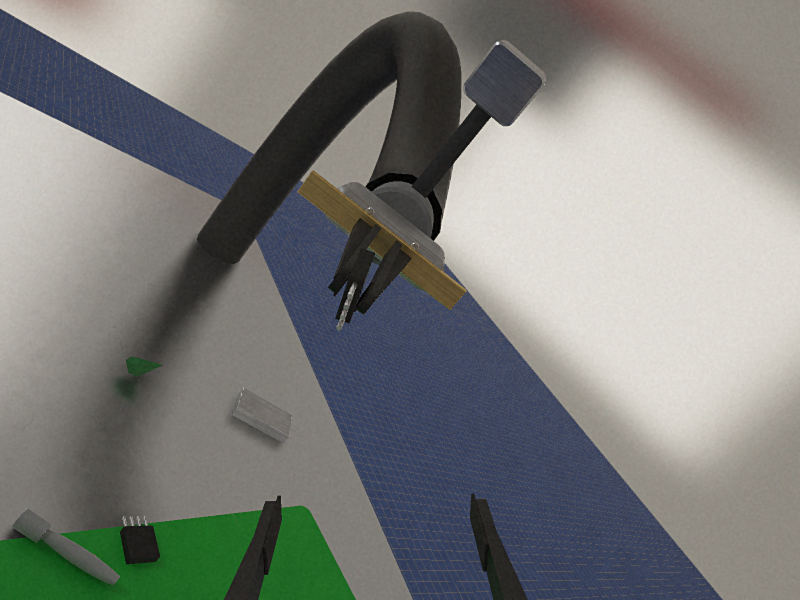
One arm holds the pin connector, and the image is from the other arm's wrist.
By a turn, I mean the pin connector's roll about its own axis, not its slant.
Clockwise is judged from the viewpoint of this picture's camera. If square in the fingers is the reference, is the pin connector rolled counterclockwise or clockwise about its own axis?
counterclockwise
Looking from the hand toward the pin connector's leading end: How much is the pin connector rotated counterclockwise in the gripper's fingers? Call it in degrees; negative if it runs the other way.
-16.8
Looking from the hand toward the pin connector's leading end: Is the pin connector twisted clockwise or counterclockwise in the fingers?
clockwise
